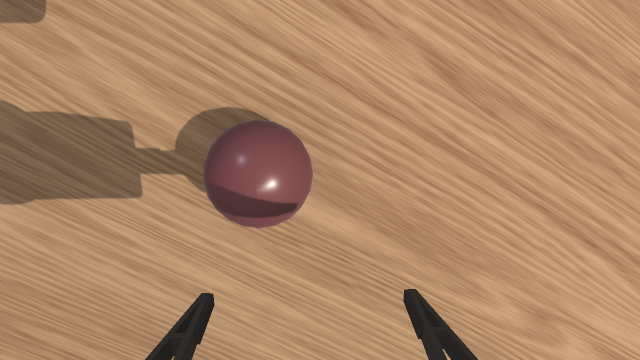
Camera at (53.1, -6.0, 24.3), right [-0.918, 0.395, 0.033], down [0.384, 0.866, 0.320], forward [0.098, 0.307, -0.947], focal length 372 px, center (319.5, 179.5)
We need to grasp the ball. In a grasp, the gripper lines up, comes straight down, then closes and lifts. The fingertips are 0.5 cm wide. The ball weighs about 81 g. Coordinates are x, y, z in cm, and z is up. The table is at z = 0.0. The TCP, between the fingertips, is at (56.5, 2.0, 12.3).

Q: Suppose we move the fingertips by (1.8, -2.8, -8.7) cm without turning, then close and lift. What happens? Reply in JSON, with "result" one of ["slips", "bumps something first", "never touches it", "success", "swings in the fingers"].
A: {"result": "success"}

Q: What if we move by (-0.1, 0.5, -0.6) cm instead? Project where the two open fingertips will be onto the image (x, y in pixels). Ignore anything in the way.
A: (225, 297) and (406, 294)

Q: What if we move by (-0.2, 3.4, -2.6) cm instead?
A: (266, 317) and (417, 314)

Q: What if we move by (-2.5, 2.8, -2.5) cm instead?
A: (305, 292) and (461, 289)
